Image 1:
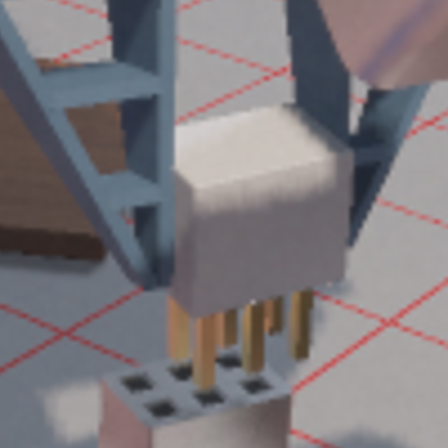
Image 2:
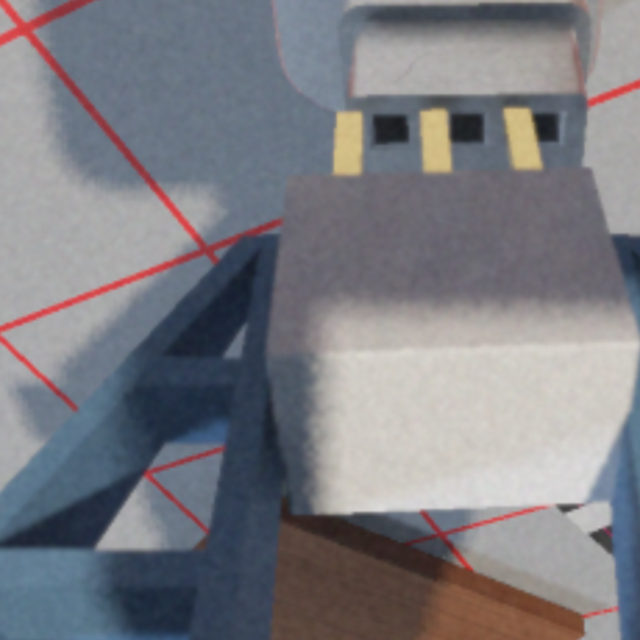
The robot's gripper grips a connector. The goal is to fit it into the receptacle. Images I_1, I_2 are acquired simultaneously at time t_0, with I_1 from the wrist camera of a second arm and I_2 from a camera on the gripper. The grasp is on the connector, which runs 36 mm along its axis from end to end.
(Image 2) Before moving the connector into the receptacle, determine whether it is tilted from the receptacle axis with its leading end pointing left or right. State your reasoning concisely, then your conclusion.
Leading end at (433, 156)
30 mm back along its center line: (449, 373)
If it were straight, that would be at (430, 384)
The difference has a component of 19.7 px right
At about 13.06 px/mm, that's 19.7 / 13.06 = 1.5 mm
Its rear end leans asin(1.5 / 30) = 3° that way, so its leading end points left
=> Left
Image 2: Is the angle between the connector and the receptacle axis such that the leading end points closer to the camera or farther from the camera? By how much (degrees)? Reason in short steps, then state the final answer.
Leading end at (433, 156)
30 mm back along its center line: (449, 373)
If it were straight, that would be at (430, 384)
The difference has a component of 9.9 px closer to the camera
At about 8.82 px/mm, that's 9.9 / 8.82 = 1.1 mm
Its rear end leans asin(1.1 / 30) = 2° that way, so its leading end points farther from the camera
=> Farther, 2°
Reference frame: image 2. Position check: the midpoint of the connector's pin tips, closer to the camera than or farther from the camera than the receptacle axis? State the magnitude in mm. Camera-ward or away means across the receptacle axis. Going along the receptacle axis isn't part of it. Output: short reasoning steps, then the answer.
Image 2: leading end at (433, 156), receptacle at (466, 162)
Image 1: leading end at (239, 356), receptacle at (197, 383)
Let g be the gap along the axis, d the offset away from image 2's camera, and s the offset to the right in image 2
s ≈ -3.4 mm
In image 2 it looks -0.7 mm out along the axis: 0.59 g + 0.81 d + 0.02 s = -0.7
In image 1 it looks 4.4 mm out along the axis: 0.85 g + 0.45 d - 0.26 s = 4.4
Solving: g = 7.4 mm, d = -6.2 mm
=> Closer, 6.2 mm
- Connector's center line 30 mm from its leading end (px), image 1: (245, 181)
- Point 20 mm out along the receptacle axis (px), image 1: (203, 268)
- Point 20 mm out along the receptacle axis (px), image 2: (469, 288)
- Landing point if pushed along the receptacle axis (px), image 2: (434, 114)
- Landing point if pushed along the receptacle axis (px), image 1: (236, 398)
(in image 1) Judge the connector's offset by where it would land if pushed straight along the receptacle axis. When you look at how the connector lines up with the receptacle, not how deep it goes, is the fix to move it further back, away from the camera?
Yes
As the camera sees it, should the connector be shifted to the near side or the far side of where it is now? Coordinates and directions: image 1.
the far side
